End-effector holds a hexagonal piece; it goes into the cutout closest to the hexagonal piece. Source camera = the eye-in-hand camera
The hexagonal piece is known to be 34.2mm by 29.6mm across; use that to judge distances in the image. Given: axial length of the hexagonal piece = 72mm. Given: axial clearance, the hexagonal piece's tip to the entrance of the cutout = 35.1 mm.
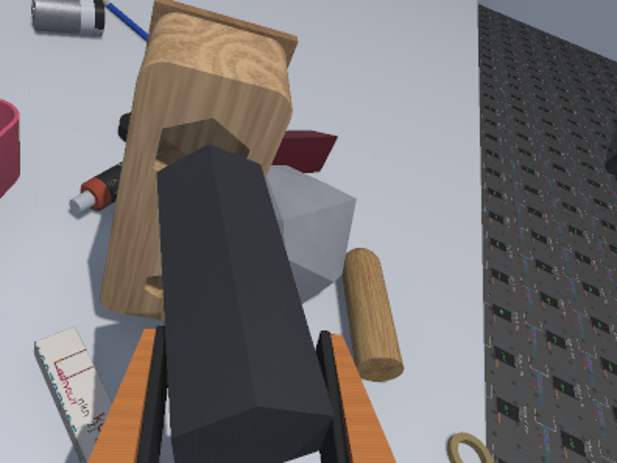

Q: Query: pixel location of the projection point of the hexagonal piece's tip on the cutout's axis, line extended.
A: (193, 227)
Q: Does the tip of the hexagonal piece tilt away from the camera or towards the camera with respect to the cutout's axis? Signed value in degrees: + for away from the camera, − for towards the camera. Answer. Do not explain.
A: -0.7
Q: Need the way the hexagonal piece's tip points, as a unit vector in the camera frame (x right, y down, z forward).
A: [-0.14, -0.69, 0.71]
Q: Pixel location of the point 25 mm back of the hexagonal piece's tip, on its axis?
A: (220, 255)
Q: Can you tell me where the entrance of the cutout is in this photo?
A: (200, 159)
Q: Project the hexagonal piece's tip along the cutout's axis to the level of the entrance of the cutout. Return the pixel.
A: (214, 123)
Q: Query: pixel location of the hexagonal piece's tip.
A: (209, 190)
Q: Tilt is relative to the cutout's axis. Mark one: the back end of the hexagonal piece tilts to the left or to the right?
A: right
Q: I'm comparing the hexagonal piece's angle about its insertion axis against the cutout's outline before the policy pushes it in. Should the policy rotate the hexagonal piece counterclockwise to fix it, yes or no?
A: No.
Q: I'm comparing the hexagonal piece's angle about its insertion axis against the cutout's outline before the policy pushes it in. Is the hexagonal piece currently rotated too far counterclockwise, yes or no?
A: Yes.
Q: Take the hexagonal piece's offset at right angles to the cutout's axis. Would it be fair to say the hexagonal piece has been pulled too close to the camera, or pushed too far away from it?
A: pulled
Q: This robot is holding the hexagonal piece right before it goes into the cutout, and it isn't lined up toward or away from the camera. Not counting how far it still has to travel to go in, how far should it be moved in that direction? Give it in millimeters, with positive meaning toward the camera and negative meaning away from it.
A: -16.1 mm
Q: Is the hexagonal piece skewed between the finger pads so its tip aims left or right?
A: left
